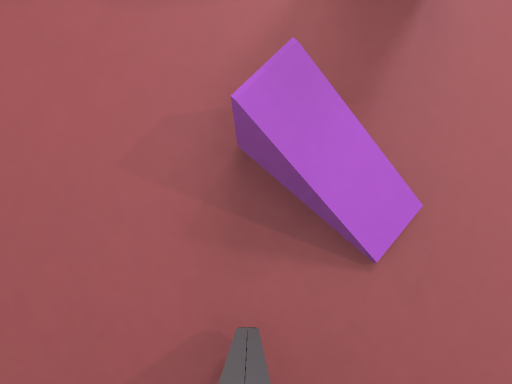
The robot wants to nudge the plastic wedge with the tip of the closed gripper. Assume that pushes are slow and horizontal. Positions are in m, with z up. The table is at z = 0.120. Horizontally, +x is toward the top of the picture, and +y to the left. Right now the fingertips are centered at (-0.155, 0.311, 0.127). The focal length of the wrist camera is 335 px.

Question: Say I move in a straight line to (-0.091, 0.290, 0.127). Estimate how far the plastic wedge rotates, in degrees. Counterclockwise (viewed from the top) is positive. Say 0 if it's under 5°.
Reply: 0
